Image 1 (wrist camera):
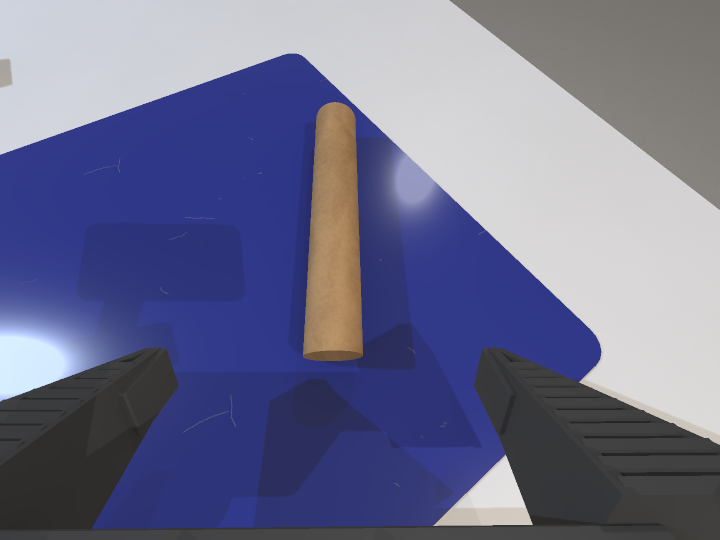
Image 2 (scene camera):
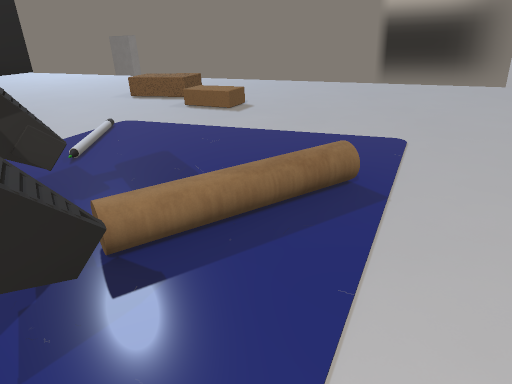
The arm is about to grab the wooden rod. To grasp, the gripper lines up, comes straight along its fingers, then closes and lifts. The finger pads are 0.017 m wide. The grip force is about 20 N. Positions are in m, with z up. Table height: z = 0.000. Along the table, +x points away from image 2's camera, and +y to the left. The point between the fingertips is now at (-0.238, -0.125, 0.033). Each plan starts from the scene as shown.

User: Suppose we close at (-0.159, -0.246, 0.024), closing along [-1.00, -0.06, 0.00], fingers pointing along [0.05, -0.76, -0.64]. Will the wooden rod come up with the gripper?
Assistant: No.

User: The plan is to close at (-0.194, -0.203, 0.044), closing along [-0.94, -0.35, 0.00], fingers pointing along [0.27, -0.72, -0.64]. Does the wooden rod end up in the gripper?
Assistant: No

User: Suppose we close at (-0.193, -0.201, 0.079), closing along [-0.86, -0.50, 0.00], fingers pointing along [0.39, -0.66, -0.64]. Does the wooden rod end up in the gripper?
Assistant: No.

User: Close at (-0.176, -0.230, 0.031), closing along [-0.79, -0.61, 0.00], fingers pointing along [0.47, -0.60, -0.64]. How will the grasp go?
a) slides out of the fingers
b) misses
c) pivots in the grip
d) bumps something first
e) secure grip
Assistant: a

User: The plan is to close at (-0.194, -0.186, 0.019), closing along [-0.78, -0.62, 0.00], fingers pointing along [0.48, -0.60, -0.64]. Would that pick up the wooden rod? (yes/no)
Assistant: yes

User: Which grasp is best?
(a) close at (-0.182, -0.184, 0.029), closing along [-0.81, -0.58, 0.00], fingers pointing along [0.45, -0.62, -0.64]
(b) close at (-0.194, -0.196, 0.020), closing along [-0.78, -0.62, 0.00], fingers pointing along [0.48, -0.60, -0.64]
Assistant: (b)

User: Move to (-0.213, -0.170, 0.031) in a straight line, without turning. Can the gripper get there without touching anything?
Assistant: Yes

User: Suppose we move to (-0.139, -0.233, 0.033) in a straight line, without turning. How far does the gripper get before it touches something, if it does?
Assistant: All the way
